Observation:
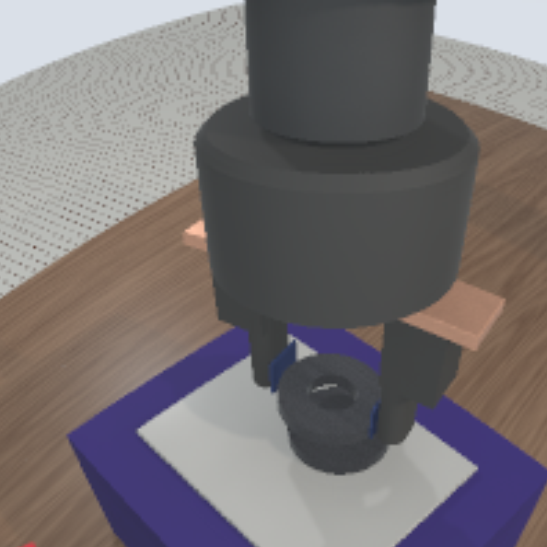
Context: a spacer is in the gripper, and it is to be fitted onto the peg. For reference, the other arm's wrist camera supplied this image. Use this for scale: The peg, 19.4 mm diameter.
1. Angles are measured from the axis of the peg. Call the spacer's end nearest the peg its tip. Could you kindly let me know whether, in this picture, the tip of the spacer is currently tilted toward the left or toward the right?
The tip is tilted toward the left.
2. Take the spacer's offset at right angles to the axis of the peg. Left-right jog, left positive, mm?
-3.9 mm
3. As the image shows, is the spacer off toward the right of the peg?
No
